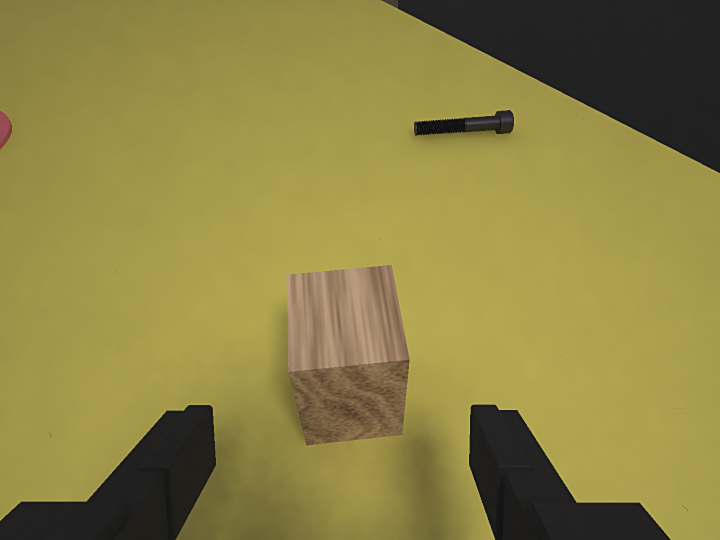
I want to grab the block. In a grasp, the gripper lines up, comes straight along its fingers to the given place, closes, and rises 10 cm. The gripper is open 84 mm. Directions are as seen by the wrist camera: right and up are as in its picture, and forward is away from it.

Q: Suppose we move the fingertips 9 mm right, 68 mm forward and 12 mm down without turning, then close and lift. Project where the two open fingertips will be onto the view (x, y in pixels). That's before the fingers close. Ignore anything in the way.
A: [274, 414] and [458, 414]

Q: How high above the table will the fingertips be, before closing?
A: 38 mm

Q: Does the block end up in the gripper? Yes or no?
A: No
